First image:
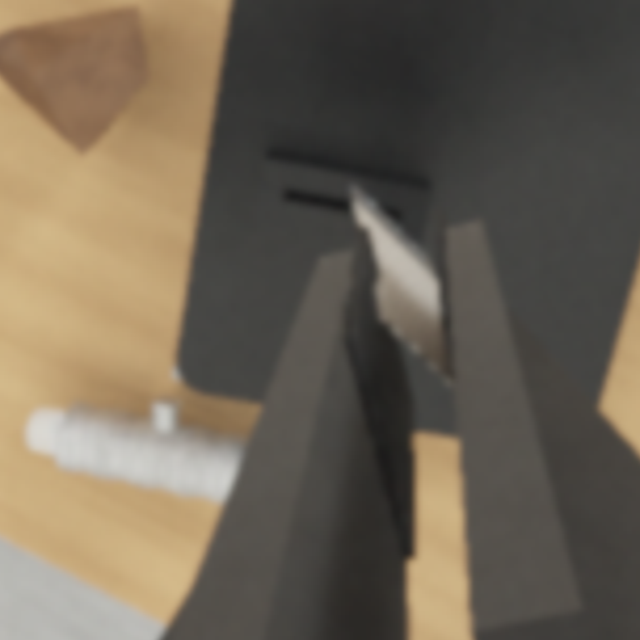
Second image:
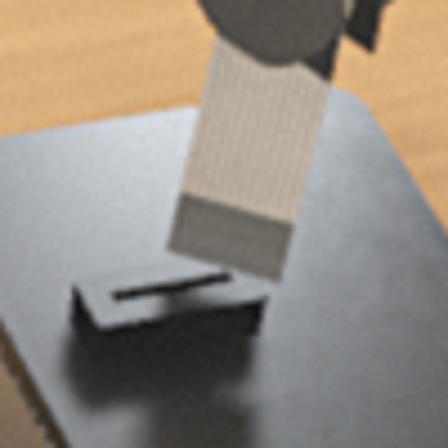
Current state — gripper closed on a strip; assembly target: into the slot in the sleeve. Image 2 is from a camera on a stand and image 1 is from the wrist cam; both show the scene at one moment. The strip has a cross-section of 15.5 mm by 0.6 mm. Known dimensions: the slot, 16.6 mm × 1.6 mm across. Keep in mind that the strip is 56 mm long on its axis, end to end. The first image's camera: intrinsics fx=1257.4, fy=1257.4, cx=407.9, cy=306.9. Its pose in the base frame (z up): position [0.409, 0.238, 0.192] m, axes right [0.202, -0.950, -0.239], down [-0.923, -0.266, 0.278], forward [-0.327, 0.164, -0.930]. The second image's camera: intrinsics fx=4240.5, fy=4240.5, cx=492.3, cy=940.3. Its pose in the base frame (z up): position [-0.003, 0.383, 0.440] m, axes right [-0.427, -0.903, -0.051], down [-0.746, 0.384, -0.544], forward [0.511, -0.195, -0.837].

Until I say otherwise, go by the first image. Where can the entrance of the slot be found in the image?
(343, 206)

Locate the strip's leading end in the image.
(389, 222)

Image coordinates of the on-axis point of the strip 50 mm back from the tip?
(428, 346)

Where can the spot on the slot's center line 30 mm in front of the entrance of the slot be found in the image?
(337, 272)

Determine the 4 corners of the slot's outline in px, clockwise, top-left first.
(286, 190), (401, 212), (399, 222), (284, 200)

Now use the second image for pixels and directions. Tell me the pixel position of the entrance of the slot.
(172, 286)

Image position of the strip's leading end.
(222, 266)

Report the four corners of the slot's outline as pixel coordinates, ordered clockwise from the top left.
(111, 292), (227, 272), (231, 280), (116, 300)

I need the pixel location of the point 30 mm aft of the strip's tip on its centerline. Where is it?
(268, 81)

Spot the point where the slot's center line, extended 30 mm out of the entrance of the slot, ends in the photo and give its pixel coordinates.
(204, 108)

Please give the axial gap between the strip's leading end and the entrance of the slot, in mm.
2.4 mm

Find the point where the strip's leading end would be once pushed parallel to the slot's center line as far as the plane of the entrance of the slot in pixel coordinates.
(220, 280)

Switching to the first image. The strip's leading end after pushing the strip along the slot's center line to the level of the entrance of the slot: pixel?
(389, 218)

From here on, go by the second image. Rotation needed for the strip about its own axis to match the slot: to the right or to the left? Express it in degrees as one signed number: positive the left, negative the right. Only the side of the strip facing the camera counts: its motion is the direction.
-35

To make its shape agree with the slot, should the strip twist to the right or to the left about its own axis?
right

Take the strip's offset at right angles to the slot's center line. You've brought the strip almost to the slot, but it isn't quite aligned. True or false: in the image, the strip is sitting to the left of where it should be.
False

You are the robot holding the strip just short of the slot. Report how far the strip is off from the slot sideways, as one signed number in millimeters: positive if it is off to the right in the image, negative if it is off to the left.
+6.0 mm

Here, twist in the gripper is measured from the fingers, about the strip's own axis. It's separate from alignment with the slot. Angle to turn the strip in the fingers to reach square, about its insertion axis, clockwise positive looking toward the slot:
+30°

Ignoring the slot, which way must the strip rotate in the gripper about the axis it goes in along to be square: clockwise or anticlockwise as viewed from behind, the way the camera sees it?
clockwise

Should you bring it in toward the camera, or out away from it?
In toward the camera

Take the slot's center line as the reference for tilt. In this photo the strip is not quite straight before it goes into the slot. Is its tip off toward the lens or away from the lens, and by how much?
Toward the lens, 3°

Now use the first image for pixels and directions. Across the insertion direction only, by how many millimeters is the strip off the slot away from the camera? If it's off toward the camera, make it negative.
+1.5 mm

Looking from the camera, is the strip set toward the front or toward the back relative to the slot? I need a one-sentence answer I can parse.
It is set toward the back.
